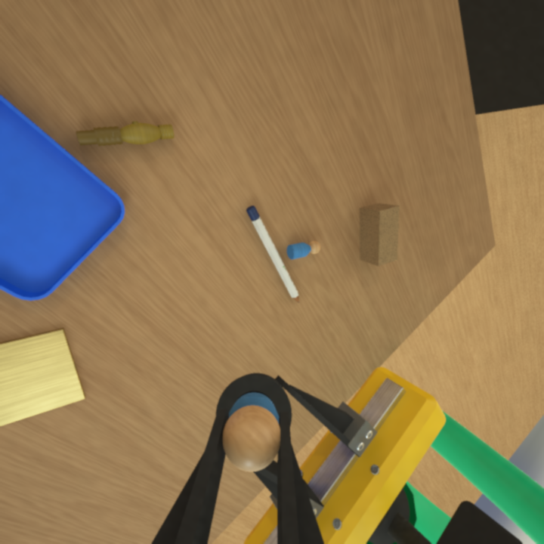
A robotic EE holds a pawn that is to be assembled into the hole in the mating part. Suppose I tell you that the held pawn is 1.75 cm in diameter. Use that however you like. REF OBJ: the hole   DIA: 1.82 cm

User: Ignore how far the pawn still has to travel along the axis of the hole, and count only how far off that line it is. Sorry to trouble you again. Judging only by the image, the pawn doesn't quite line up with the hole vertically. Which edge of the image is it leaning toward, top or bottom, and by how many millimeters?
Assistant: Top, 1 mm
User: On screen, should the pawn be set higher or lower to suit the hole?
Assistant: lower
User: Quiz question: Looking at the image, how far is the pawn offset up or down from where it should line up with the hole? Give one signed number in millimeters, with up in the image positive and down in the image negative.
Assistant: +1 mm
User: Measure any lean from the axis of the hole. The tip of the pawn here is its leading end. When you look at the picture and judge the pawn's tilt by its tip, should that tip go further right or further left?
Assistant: The tip should go further right.
